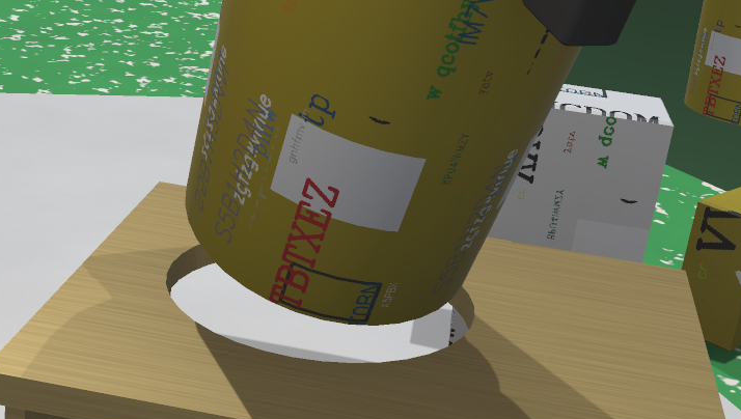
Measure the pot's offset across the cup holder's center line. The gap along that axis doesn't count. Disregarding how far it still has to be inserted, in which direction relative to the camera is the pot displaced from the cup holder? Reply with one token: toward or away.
toward
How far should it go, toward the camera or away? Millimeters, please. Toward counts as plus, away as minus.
-4 mm
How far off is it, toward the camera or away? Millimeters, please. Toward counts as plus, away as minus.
+4 mm
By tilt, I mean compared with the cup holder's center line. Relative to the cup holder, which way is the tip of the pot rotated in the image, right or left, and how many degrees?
Left, 9 degrees
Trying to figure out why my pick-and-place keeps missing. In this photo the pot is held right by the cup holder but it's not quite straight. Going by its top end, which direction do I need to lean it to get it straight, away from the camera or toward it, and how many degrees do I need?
Away from the camera, 16°
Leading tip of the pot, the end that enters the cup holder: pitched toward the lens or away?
Away
